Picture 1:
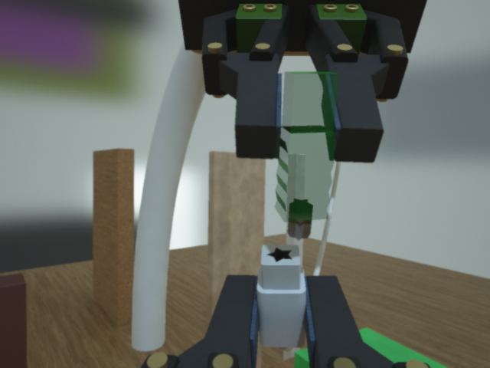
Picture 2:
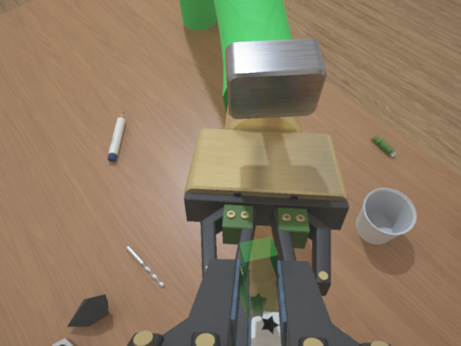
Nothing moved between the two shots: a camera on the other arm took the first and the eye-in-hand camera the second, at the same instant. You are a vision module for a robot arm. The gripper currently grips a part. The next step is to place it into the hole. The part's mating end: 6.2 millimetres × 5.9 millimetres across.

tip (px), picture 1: [298, 236]
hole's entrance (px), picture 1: [280, 254]
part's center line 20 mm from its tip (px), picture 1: [303, 167]
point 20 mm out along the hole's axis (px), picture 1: [279, 190]
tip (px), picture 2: [258, 312]
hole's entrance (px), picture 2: [269, 324]
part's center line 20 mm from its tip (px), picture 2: [258, 286]
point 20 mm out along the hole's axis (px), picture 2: [274, 301]
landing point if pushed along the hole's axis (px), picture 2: [257, 319]
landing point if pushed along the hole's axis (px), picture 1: [298, 257]

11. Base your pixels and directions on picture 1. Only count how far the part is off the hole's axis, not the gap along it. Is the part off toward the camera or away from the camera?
toward the camera

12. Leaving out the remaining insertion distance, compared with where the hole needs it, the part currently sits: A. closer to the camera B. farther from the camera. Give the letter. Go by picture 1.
A

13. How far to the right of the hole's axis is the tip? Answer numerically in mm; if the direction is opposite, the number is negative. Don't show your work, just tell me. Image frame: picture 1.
5

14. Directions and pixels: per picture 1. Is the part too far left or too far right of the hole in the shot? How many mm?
Right, 5 mm

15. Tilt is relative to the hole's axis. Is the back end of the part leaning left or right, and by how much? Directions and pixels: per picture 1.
Right, 4°

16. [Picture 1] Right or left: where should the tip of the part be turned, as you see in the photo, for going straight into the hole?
right

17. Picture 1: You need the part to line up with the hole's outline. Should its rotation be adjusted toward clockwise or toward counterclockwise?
It should be adjusted toward clockwise.

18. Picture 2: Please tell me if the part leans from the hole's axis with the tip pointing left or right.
right
